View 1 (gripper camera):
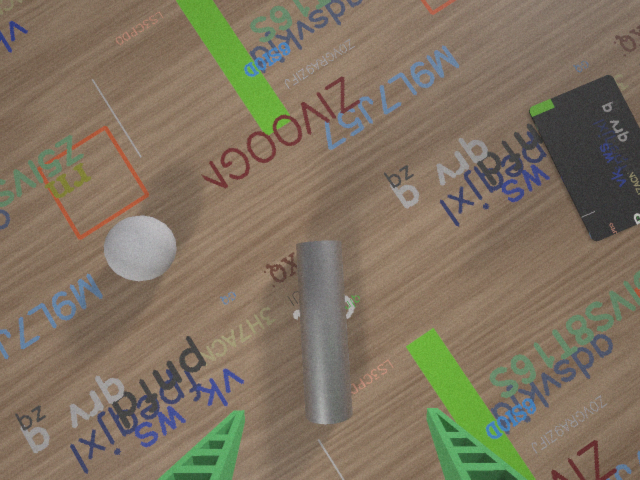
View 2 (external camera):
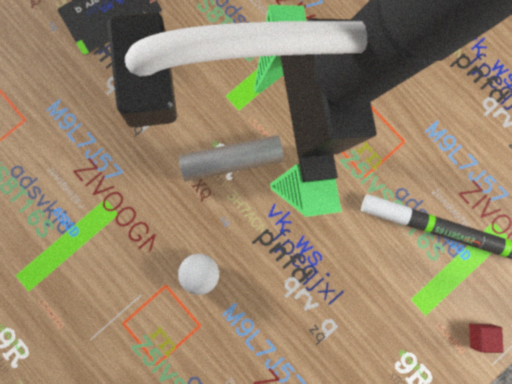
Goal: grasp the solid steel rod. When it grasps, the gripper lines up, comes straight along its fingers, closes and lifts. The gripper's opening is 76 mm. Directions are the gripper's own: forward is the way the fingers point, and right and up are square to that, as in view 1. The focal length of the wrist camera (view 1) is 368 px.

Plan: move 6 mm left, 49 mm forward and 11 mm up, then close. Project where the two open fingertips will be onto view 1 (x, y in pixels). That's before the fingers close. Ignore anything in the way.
(251, 333) and (392, 331)

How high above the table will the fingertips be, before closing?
9 mm

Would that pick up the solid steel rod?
Yes.
